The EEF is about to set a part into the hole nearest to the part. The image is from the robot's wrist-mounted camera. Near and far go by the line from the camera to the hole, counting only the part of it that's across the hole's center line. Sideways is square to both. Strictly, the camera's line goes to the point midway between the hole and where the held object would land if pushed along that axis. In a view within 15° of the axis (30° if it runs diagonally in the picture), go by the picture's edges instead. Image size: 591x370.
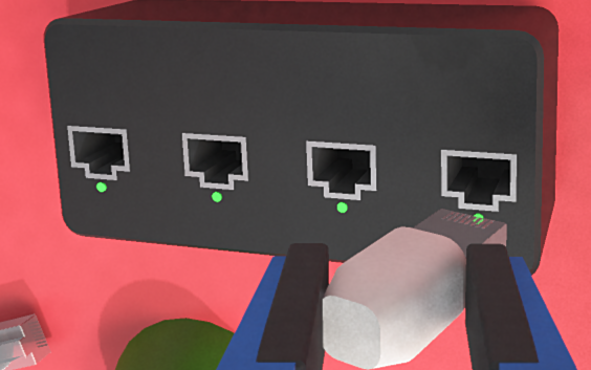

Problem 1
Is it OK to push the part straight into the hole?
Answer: No. Tilt the part's rear end 15° to the right and 7° nearer to the camera, pivoting on its tip. Shift the part 3.7 mm to the left. Then push it straight in.
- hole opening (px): x=478, y=175
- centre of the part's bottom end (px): x=473, y=234
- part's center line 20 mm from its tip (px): x=409, y=284
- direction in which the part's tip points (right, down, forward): [0.52, -0.19, 0.83]
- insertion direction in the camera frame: [0.26, -0.20, 0.94]
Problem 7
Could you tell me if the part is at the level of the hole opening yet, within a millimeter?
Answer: no
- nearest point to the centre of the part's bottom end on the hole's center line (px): x=451, y=225
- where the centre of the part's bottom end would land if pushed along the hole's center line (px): x=497, y=182
